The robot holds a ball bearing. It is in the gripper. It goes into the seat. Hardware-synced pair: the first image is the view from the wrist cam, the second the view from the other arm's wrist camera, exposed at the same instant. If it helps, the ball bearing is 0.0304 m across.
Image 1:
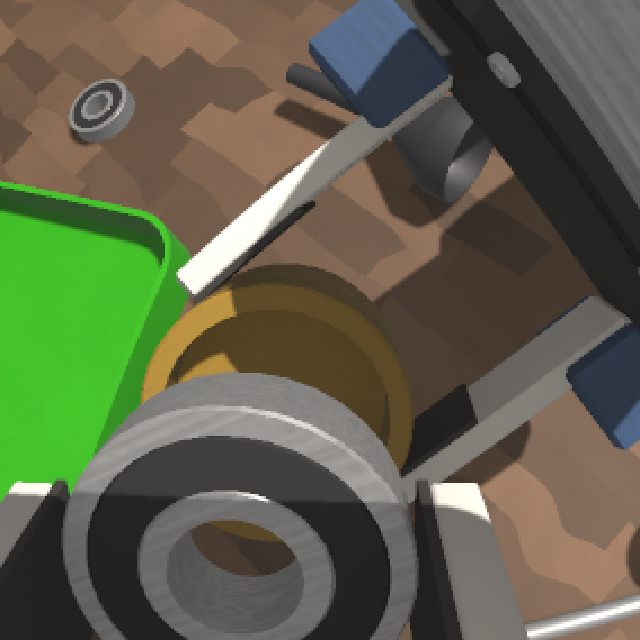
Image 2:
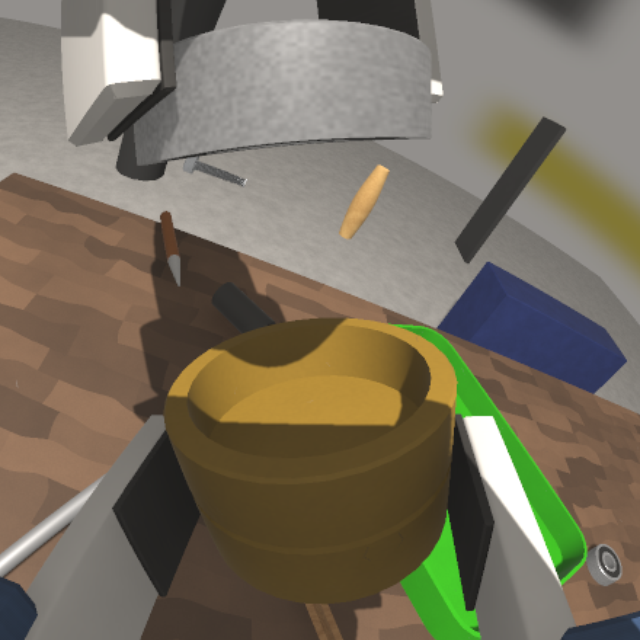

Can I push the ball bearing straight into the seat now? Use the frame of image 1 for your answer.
Yes. It's lined up and straight, so push it straight in.
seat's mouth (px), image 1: (274, 423)
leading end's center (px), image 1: (247, 526)
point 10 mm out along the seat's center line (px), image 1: (266, 453)
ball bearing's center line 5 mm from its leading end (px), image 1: (240, 553)
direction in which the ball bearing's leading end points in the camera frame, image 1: [-0.04, -0.30, 0.95]
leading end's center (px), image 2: (284, 144)
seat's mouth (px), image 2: (306, 375)
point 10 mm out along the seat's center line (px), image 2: (297, 300)
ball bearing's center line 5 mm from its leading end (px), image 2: (281, 98)
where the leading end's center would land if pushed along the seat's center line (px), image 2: (306, 375)
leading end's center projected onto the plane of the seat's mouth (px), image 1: (273, 423)
